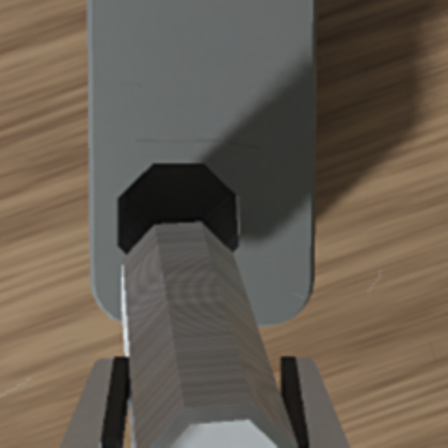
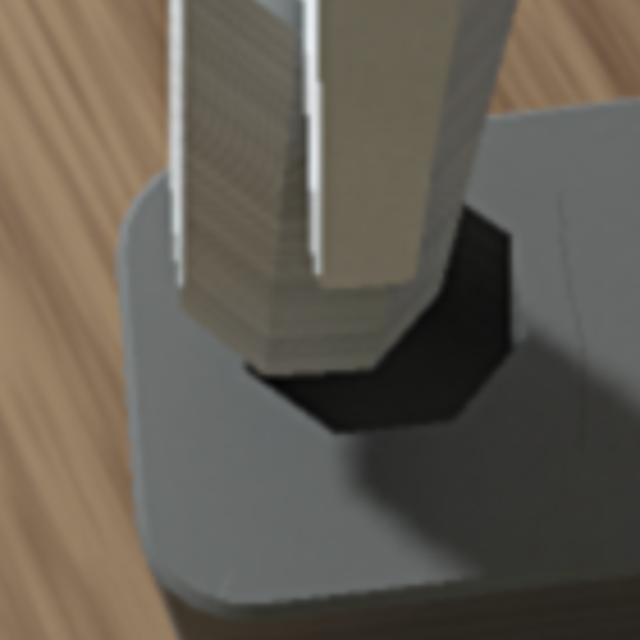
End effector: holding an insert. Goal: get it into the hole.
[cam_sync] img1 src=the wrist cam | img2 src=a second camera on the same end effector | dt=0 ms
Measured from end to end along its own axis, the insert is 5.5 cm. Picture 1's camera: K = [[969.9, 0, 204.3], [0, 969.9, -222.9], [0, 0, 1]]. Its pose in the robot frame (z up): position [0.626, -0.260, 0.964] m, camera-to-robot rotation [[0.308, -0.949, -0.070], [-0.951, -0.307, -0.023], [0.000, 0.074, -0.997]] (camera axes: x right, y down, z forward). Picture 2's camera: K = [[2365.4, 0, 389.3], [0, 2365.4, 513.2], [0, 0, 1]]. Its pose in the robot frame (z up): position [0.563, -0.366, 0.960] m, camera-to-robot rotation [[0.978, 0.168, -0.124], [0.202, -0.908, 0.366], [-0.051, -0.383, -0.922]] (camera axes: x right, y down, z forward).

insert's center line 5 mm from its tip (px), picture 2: (308, 230)
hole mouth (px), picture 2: (379, 301)
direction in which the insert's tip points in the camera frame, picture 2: [-0.08, 0.28, 0.96]
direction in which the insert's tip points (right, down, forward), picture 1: [-0.12, 0.05, 0.99]
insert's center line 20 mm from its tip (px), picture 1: (189, 338)
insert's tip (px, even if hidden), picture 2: (304, 257)
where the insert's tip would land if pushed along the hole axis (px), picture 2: (314, 310)
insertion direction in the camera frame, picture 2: [0.05, 0.38, 0.92]
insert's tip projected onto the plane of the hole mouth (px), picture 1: (178, 249)
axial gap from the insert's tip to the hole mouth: 8.5 mm
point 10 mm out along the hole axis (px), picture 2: (371, 238)
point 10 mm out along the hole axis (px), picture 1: (176, 253)
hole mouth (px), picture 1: (178, 222)

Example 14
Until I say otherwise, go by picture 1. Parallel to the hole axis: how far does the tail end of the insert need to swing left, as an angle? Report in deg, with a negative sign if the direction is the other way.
6

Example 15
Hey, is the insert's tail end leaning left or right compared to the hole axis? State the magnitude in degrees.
6° right

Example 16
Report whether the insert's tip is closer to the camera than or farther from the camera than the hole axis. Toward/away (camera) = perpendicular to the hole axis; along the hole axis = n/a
farther

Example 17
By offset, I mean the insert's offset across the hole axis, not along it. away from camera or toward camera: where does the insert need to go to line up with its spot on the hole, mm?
toward camera, 5.1 mm
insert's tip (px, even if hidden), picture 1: (177, 277)

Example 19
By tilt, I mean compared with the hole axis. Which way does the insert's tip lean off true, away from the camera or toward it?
Away
